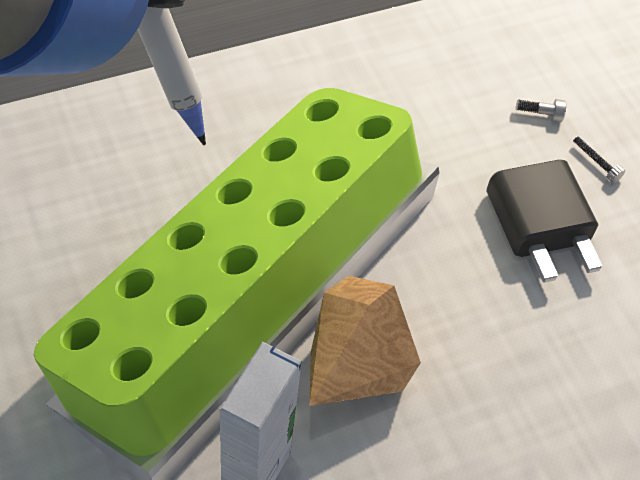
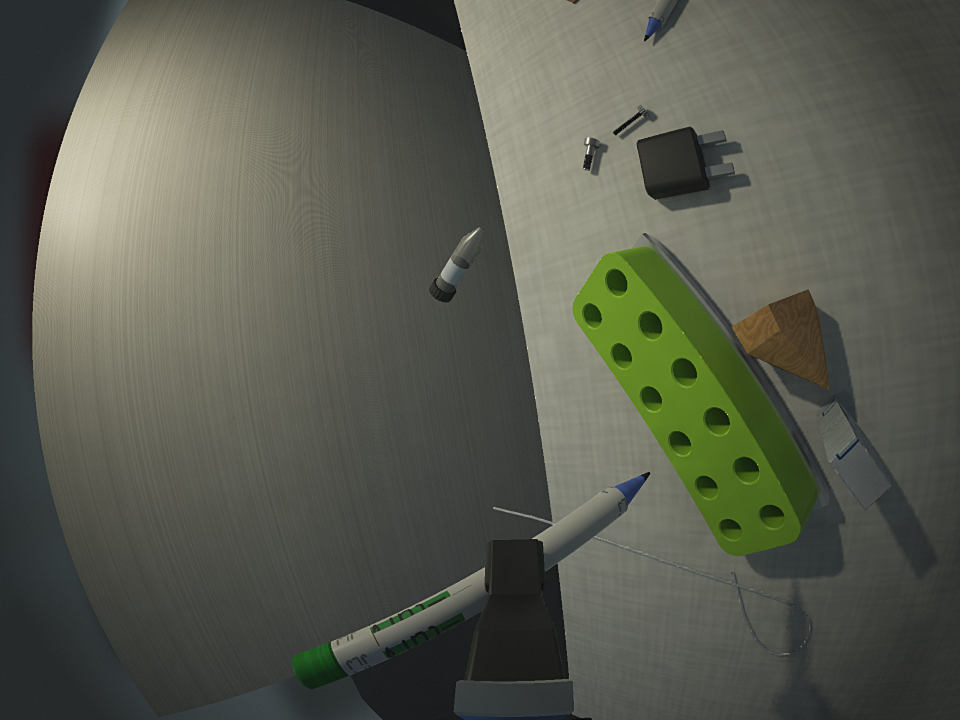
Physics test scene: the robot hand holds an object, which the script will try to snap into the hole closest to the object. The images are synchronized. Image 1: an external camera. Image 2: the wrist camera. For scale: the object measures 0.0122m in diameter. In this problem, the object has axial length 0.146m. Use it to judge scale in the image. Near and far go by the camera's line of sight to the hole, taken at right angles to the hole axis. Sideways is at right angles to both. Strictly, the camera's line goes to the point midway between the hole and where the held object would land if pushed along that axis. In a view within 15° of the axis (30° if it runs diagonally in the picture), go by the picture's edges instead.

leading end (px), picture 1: (204, 144)

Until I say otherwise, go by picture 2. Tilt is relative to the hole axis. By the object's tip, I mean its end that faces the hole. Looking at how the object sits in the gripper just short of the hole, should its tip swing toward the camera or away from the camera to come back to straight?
Its tip should swing 2° away from the camera.
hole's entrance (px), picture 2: (716, 422)
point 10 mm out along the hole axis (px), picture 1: (231, 242)
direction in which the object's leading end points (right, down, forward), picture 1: [0.24, 0.70, 0.67]
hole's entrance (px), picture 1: (237, 259)
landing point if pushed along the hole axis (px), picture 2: (714, 415)
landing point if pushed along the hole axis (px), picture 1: (245, 255)
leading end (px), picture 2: (649, 472)
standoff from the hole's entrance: 58.5 mm
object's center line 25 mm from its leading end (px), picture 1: (182, 90)

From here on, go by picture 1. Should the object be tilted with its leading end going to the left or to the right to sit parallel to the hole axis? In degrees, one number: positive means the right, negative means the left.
-2
